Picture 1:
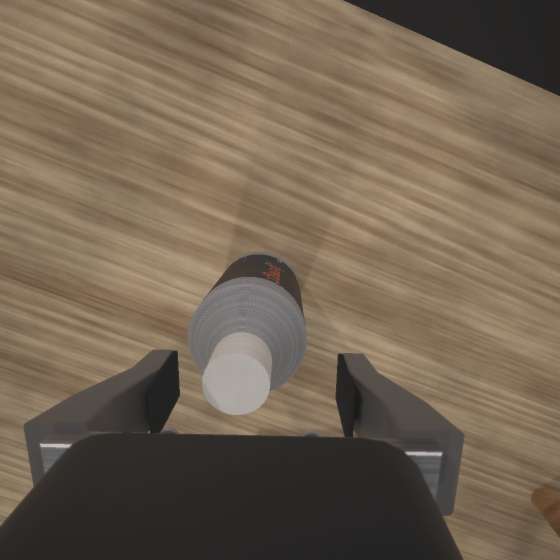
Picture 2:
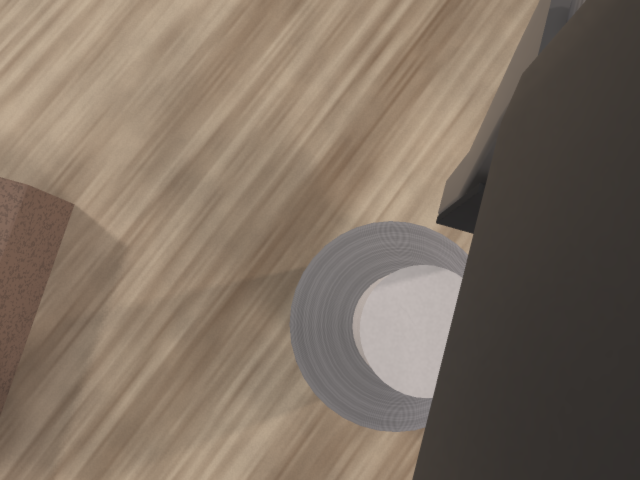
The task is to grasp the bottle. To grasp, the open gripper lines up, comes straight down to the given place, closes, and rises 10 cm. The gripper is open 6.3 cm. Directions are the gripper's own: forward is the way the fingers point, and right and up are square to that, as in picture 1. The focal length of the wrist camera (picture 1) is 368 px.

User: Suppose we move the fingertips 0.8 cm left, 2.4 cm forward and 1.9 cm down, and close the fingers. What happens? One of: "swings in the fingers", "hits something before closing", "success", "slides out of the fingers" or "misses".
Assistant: success
